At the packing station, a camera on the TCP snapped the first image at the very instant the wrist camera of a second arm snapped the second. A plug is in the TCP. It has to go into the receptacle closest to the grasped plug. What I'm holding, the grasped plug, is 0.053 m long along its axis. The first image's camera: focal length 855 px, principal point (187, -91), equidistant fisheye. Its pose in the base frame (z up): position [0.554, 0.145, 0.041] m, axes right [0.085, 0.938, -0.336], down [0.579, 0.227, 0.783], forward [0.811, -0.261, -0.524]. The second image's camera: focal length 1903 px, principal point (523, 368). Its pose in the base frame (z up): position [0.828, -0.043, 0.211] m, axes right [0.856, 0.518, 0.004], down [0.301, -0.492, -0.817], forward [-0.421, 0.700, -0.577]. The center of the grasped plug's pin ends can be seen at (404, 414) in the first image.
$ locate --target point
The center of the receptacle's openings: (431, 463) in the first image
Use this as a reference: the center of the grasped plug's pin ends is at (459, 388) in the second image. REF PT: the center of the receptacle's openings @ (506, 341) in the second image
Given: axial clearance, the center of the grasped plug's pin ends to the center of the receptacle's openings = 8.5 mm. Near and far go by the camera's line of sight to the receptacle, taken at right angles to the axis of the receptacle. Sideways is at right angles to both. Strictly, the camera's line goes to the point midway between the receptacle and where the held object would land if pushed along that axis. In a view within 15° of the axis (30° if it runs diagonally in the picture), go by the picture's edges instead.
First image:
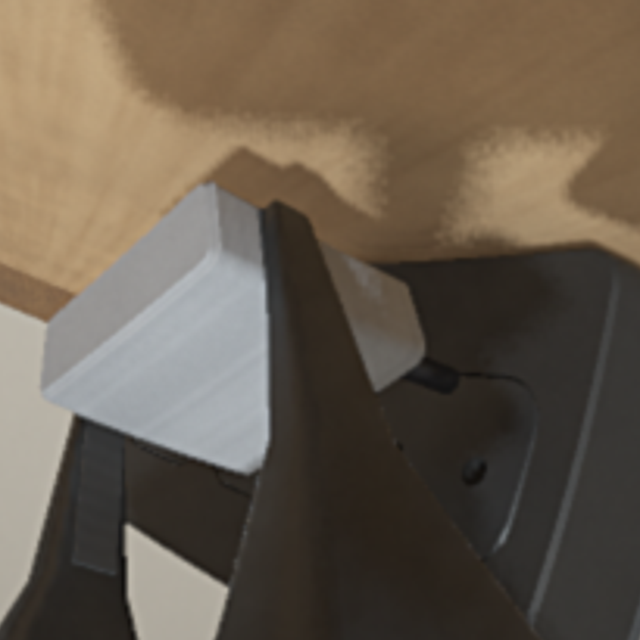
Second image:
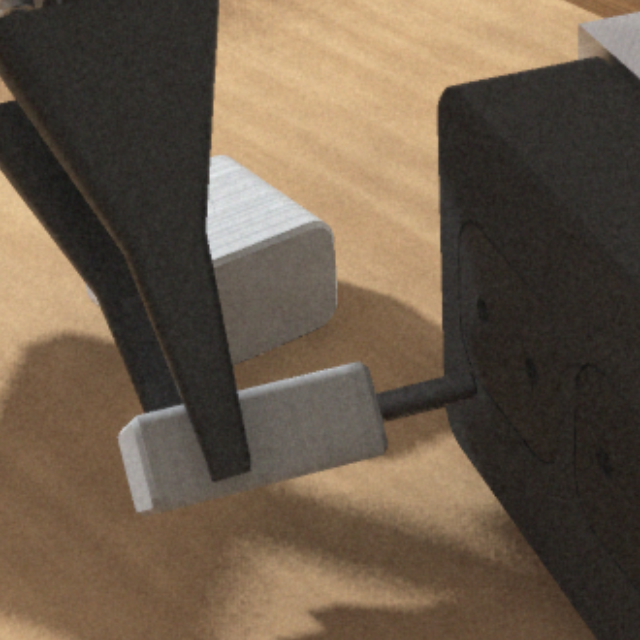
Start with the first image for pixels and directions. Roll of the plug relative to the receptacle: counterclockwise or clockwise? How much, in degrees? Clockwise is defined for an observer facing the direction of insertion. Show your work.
Across its tip, its midline runs from (350, 448) to (461, 374)
Matched to the receptacle, that would run from (354, 405) to (460, 422)
So it's rolled about 39° counterclockwise
Answer: counterclockwise, 39°
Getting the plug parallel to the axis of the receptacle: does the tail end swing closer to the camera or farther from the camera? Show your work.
Tip at (404, 414)
50 mm back along its center line: (135, 303)
If it were straight, that would be at (121, 314)
The difference has a component of 8.9 px closer to the camera
At about 3.13 px/mm, that's 8.9 / 3.13 = 2.8 mm
Its tail end leans asin(2.8 / 50) = 3° that way, so its tip points farther from the camera
Answer: farther
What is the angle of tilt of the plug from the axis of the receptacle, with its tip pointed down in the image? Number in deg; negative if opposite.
2
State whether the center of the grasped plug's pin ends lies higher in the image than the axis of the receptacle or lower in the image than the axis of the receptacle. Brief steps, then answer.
Tip at (404, 414), receptacle at (431, 463)
Gap along the axis ≈ 8.5 mm
Pushed straight in, it lands at (441, 424)
Its miss has a component of 40.1 px up in the image
Scale that way ≈ 6.11 px/mm
Offset = 40.1 / 6.11 = 6.6 mm
Answer: higher
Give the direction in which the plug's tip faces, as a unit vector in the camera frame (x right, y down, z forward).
[0.78, 0.56, 0.27]
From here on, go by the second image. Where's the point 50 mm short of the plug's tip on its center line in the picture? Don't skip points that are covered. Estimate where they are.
(152, 466)
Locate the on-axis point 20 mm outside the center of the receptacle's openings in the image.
(390, 371)
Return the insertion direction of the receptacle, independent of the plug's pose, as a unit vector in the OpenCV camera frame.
[0.91, -0.24, 0.34]
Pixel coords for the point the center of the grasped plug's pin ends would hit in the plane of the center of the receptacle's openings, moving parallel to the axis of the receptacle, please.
(507, 375)
